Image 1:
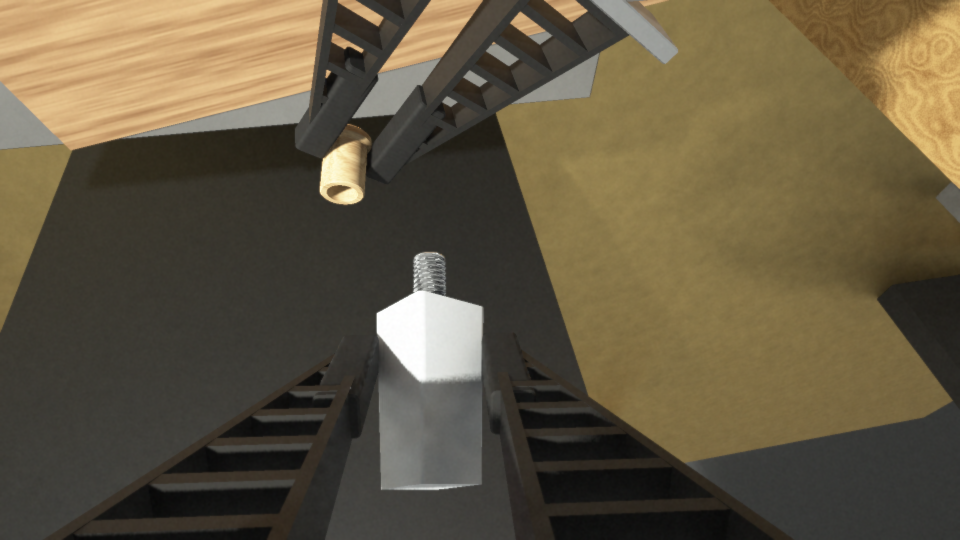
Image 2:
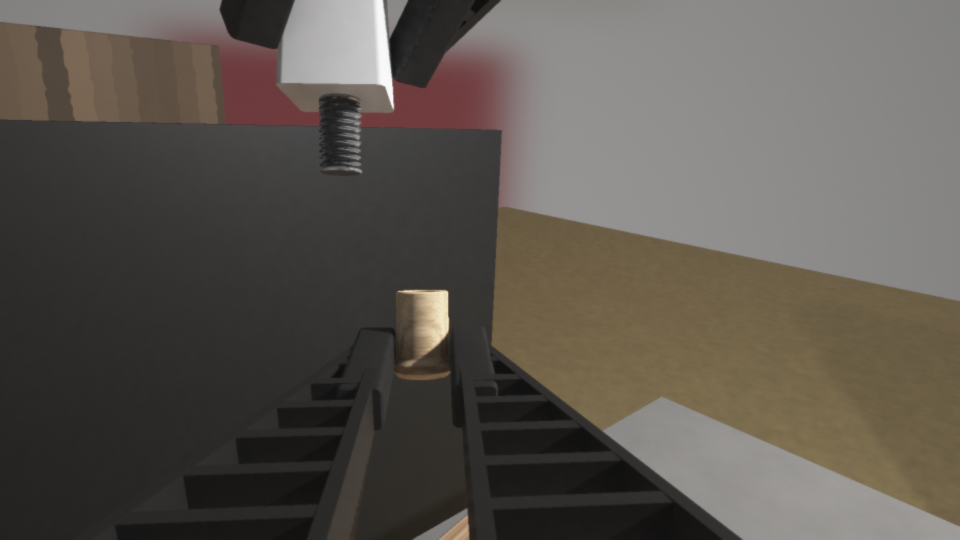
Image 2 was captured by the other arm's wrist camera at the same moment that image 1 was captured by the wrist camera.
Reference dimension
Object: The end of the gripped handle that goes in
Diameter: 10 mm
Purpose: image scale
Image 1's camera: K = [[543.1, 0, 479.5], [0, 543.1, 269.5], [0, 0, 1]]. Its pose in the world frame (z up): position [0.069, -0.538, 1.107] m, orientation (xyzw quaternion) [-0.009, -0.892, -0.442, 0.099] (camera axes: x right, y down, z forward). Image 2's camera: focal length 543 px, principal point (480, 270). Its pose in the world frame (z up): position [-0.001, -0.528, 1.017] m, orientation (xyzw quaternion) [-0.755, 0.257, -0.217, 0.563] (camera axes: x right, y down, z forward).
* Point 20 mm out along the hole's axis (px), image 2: (421, 221)
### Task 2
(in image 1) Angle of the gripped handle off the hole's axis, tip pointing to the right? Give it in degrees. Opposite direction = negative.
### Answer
0
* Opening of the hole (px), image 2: (422, 291)
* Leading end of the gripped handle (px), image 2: (341, 173)
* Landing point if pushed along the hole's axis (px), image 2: (342, 297)
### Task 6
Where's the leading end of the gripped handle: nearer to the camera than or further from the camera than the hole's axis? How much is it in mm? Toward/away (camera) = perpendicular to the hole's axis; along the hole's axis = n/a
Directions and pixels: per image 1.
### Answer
Nearer, 13.4 mm
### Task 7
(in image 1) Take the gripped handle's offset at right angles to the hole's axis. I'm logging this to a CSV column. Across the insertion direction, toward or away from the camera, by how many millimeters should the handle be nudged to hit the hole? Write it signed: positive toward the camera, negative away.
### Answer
-13.4
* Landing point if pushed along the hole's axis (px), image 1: (429, 177)
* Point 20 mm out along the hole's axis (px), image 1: (337, 246)
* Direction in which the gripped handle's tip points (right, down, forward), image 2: [0.01, 1.00, 0.03]
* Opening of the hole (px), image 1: (342, 193)
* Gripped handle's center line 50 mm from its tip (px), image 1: (430, 426)
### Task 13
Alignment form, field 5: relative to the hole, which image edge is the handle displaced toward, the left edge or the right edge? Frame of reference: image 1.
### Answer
Right edge
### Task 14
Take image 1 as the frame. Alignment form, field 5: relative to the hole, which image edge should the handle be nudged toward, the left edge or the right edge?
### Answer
Left edge
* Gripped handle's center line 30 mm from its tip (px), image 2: (339, 44)
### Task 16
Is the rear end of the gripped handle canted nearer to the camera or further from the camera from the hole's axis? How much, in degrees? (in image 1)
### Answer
Nearer, 1 degree
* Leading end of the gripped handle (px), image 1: (429, 258)
